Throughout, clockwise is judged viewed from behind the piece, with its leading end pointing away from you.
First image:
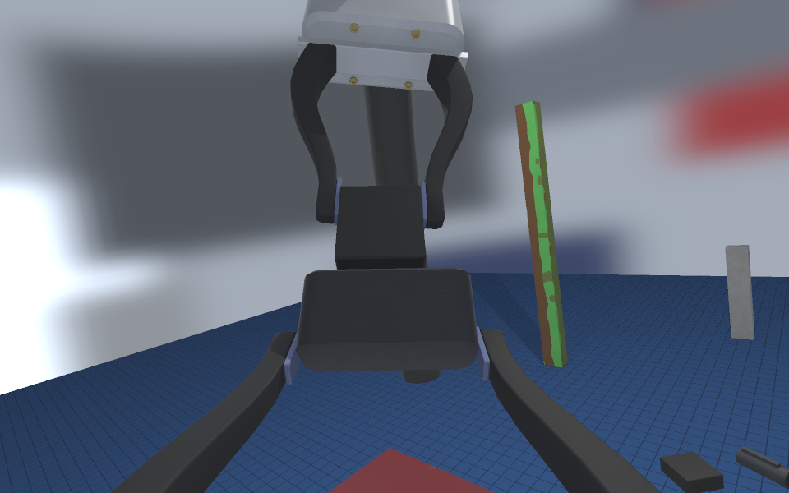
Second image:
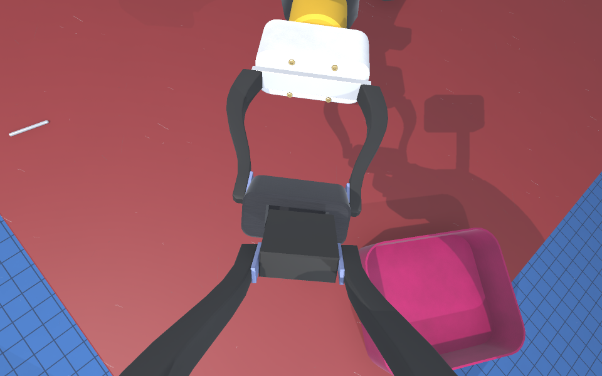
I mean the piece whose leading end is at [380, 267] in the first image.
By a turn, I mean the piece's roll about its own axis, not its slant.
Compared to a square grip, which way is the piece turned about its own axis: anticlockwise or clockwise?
Clockwise
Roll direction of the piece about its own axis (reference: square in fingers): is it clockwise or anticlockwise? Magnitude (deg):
5° clockwise
